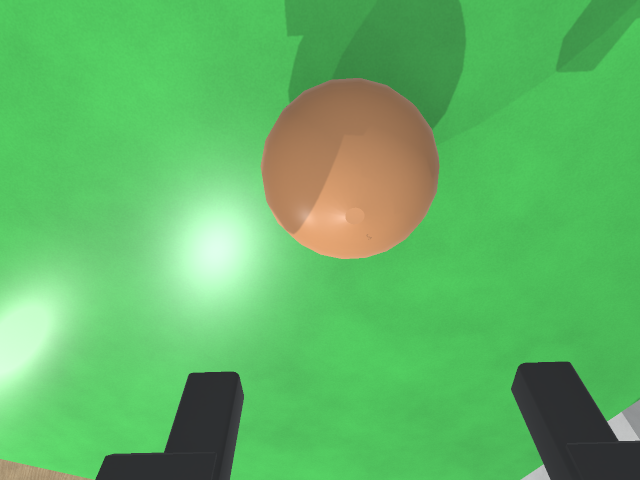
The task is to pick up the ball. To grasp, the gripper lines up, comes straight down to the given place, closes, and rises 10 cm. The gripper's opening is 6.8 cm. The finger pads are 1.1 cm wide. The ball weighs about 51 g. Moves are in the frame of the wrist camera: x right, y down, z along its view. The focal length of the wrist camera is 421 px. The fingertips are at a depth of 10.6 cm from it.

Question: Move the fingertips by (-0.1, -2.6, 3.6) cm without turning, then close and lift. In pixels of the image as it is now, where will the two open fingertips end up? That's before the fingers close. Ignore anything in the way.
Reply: (259, 271) and (461, 264)

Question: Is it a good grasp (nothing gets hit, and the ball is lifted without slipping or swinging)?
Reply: No.
